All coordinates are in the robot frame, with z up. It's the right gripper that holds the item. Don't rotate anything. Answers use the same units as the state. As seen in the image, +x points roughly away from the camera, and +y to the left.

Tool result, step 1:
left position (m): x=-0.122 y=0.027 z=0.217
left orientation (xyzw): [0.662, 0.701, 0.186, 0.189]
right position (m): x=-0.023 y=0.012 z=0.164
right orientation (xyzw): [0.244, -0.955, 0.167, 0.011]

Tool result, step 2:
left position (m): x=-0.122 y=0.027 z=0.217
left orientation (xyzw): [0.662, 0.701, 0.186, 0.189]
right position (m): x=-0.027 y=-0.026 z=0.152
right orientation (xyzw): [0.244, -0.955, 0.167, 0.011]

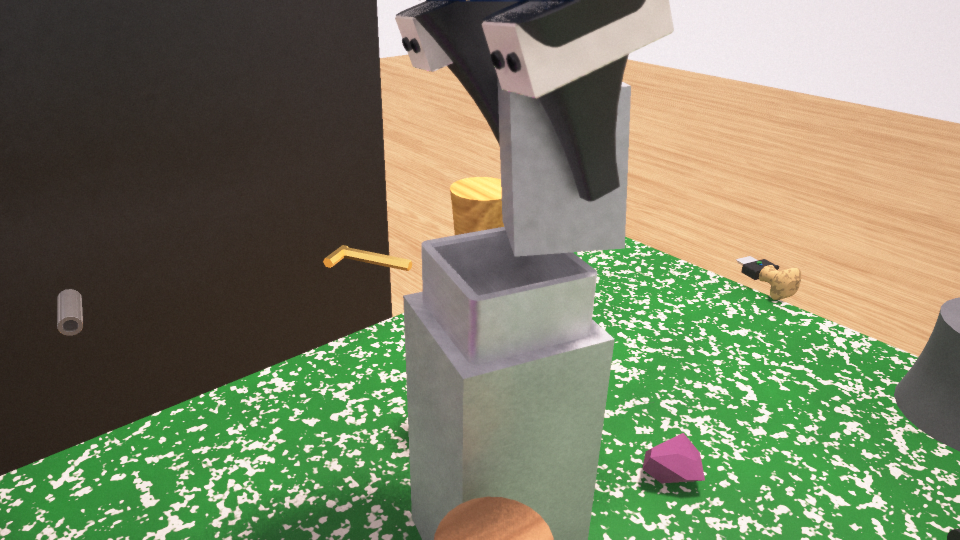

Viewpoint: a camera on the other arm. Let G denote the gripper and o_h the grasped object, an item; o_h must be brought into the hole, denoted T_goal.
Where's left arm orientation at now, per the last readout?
[0.662, 0.701, 0.186, 0.189]
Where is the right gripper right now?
x=-0.027 y=-0.026 z=0.152
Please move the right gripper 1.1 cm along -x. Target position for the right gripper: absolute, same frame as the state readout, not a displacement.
x=-0.038 y=-0.026 z=0.152
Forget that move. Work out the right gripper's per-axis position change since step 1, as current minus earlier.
x=-0.004 y=-0.038 z=-0.012
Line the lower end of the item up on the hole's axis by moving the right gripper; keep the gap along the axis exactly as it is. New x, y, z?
x=-0.036 y=-0.009 z=0.152
